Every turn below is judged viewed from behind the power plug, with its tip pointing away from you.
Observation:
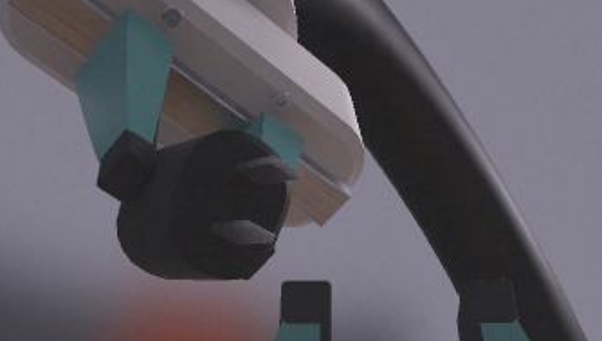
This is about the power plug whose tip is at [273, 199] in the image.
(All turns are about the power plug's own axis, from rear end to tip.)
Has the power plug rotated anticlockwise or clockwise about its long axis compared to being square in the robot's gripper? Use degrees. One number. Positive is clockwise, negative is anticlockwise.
+6
